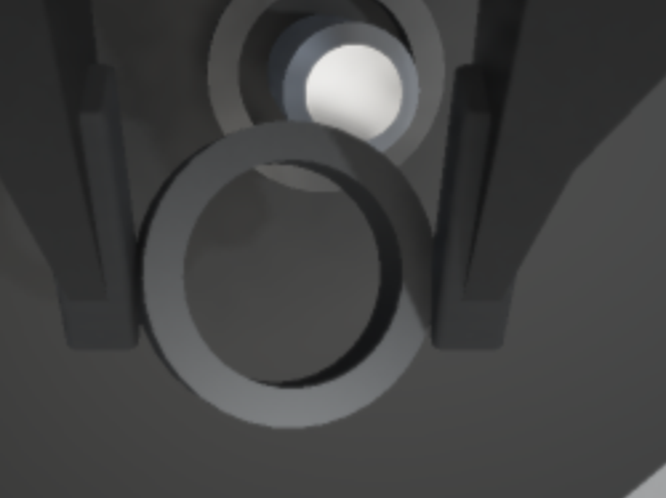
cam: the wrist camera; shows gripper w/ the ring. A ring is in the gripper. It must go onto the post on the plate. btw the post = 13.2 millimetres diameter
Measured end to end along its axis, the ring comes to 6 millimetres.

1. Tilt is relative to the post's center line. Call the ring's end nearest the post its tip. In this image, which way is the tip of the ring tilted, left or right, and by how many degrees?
Left, 12 degrees
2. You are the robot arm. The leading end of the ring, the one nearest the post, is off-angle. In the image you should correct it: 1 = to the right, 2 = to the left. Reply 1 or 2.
1
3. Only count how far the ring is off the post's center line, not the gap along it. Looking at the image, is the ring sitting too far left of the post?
Yes
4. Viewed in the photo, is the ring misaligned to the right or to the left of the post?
Left
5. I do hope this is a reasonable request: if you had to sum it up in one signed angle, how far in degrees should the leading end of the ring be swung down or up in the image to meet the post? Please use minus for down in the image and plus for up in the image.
+12°
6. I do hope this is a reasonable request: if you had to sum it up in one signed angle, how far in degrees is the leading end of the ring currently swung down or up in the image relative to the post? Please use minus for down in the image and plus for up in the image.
-12°
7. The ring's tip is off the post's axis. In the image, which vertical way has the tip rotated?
Down
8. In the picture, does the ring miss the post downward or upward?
It misses downward in the picture.
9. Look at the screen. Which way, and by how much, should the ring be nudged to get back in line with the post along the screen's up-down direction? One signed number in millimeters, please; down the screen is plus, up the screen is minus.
-16.0 mm
